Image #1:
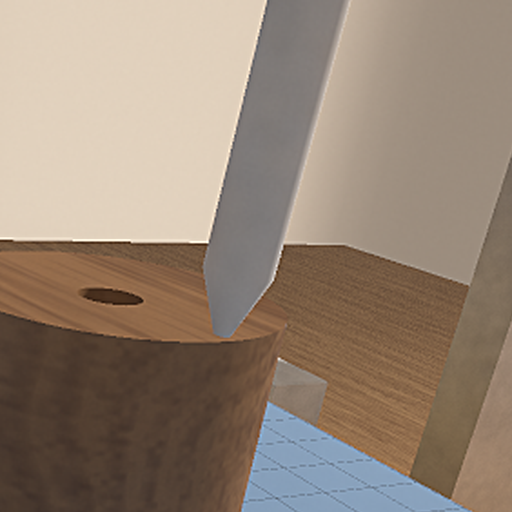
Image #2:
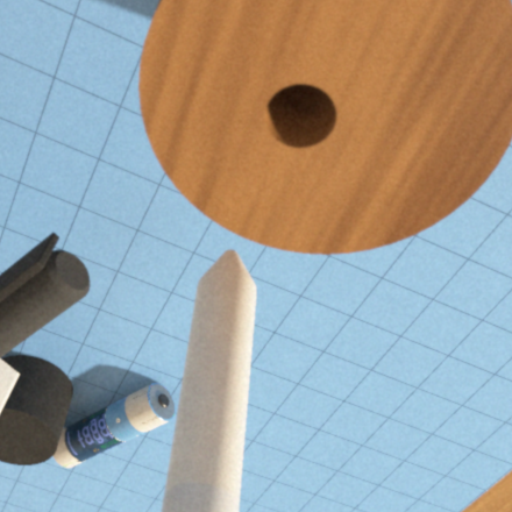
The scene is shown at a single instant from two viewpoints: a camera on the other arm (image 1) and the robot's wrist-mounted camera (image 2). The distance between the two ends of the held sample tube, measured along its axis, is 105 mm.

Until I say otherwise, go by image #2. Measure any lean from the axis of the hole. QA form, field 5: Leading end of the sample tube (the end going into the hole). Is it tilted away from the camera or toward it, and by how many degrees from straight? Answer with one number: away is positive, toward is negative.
-2°
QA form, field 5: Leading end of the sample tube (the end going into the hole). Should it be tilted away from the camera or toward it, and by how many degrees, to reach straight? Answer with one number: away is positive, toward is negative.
2°
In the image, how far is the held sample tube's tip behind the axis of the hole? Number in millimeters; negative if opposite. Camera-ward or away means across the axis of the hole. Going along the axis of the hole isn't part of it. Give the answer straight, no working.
28
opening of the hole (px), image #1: [110, 296]
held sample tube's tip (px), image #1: [222, 334]
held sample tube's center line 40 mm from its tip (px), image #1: [297, 42]
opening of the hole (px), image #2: [300, 116]
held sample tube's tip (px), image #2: [230, 254]
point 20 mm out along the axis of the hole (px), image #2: [298, 186]
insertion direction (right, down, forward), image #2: [0.08, -0.67, 0.74]
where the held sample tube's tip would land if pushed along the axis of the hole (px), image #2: [231, 247]
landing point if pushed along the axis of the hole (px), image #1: [219, 348]
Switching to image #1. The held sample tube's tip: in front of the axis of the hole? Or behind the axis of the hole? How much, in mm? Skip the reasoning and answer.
in front, 23 mm
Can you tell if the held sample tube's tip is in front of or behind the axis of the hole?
in front
